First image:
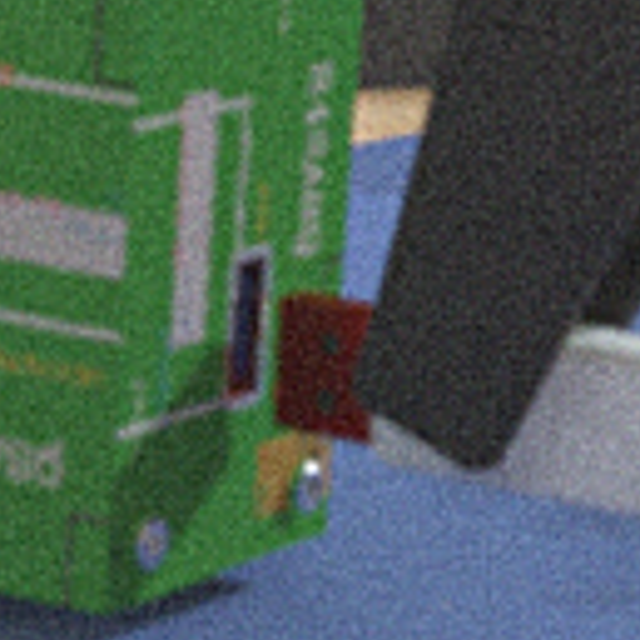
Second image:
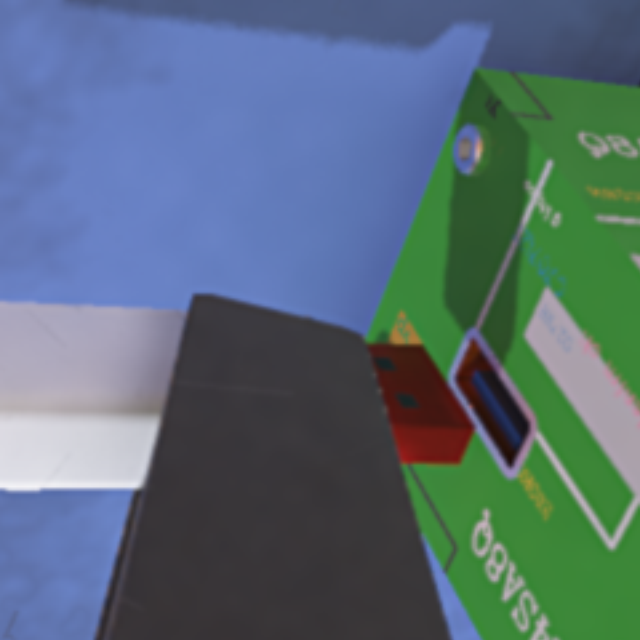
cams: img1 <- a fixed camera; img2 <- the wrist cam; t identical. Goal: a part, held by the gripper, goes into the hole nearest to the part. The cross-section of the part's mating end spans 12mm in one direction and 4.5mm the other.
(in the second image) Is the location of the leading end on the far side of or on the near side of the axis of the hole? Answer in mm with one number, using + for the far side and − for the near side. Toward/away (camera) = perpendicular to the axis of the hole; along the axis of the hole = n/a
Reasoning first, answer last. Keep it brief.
The second image: leading end at [442, 403], hole at [491, 401]
The first image: leading end at [286, 357], hole at [247, 328]
Let g be the gap along the axis, d the offset away from the second image's camera, and s the offset downward in the second image
s ≈ 0.2 mm
In the second image it looks 4.3 mm out along the axis: 0.84 g + 0.54 d = 4.3
In the first image it looks 1.9 mm across the axis (down is positive): 0.6 d - 0.8 s = 1.9
Solving: g = 2.9 mm, d = 3.4 mm
Answer: 3.4

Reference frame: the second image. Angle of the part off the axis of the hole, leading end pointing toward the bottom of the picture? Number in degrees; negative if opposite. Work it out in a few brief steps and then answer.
Leading end at [442, 403]
30 mm back along its center line: [129, 396]
If it were straight, that would be at [129, 396]
The difference has a component of 0.0 px toward the bottom of the picture
At about 12.19 px/mm, that's 0.0 / 12.19 = 0.0 mm
Its rear end leans asin(0.0 / 30) = 0° that way
Answer: 0
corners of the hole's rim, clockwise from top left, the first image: [236, 262], [266, 253], [257, 393], [227, 402]
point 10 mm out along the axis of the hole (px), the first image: [343, 346]
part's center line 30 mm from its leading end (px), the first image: [581, 415]
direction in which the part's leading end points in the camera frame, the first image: [-0.86, -0.18, 0.48]
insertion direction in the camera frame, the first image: [-0.86, -0.18, 0.48]
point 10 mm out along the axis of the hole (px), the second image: [393, 399]
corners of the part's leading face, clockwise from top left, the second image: [425, 343], [479, 426], [461, 466], [409, 381]
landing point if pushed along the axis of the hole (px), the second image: [470, 404]
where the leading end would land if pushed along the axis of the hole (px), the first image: [259, 352]
